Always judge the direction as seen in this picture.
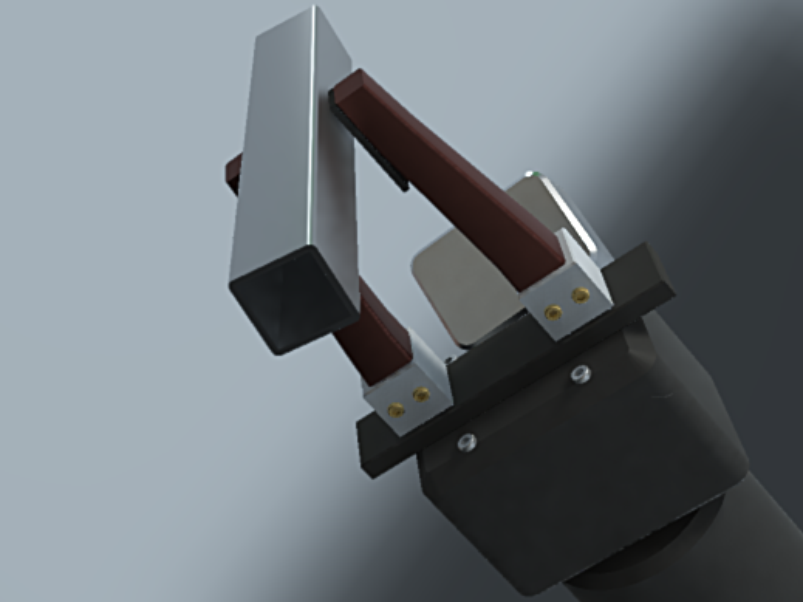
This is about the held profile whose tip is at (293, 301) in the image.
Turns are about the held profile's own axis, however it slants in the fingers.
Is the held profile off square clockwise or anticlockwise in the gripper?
clockwise
